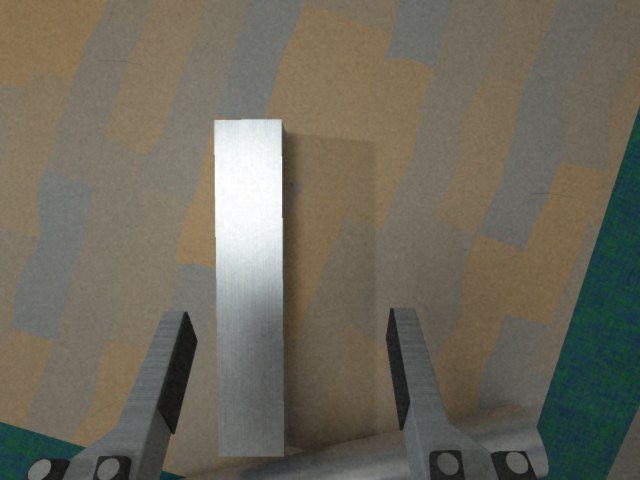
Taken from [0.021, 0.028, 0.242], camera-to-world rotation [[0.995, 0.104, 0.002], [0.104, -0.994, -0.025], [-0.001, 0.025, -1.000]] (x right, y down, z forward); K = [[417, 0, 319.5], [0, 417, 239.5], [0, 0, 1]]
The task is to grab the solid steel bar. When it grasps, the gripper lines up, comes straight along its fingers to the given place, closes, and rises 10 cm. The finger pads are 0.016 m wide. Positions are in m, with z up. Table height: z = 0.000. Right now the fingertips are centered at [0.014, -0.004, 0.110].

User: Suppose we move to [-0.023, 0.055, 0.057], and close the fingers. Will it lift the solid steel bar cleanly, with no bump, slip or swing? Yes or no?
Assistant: No

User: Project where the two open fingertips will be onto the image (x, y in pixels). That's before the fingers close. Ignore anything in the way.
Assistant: [158, 159] and [298, 156]

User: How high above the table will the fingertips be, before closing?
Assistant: 0.057 m

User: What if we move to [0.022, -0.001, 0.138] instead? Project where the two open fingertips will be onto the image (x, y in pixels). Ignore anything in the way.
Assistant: [189, 344] and [436, 340]

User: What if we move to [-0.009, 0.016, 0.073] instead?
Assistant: [167, 251] and [319, 248]

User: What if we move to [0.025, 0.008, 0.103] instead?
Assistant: [234, 290] and [419, 287]

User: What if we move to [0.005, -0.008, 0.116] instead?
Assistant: [154, 341] and [357, 337]

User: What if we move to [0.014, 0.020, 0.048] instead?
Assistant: [238, 244] and [371, 242]

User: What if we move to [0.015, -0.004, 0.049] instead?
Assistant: [233, 296] and [366, 293]

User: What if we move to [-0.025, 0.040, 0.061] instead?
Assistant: [148, 191] and [290, 188]

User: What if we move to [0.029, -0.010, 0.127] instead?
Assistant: [223, 367] and [446, 364]
